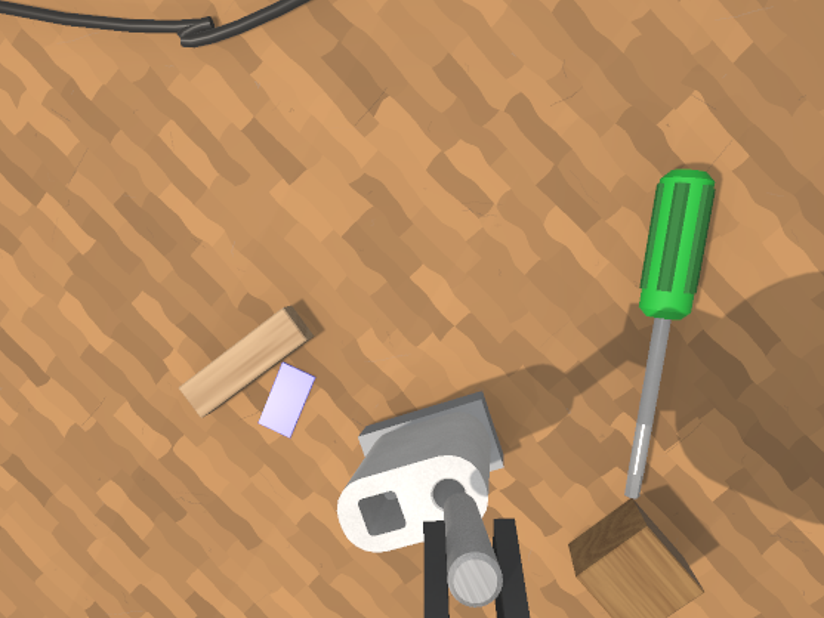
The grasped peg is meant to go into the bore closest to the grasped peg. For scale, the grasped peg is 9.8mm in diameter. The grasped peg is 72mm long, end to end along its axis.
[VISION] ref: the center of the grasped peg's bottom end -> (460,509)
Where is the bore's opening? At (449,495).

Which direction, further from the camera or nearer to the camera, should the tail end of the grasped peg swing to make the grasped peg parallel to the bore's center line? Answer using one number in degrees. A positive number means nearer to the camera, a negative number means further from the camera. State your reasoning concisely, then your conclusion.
If it were straight, the grasped peg would be seen about 22° from end-on
It's seen about 10° from end-on
Its tail end leans 22 - 10 = 12° nearer to the camera, so its tip points further from the camera
=> -12
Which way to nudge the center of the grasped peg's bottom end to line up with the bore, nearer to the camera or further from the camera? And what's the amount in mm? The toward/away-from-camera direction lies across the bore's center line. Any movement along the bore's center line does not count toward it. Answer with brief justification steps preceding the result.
Tip at (460,509), bore at (449,495)
Gap along the axis ≈ 13.6 mm
Pushed straight in, it lands at (462,492)
Its miss has a component of 5.4 px nearer to the camera
Scale that way ≈ 3.07 px/mm
Offset = 5.4 / 3.07 = 1.8 mm
=> 1.8 mm further
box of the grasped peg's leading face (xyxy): [446, 495, 473, 522]
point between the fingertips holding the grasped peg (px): (469,551)
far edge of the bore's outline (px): (446,510)
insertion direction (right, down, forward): [0.14, -0.19, 0.97]
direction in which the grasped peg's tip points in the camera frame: [0.04, 0.02, 1.00]
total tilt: 13°
